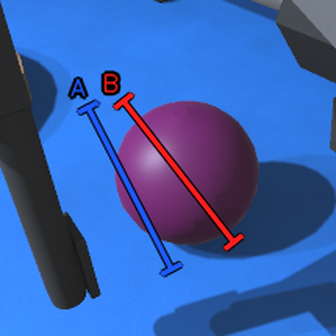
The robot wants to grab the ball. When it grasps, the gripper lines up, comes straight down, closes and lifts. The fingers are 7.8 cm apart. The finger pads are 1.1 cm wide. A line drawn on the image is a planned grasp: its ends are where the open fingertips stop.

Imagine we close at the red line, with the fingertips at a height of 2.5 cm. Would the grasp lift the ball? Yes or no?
Yes
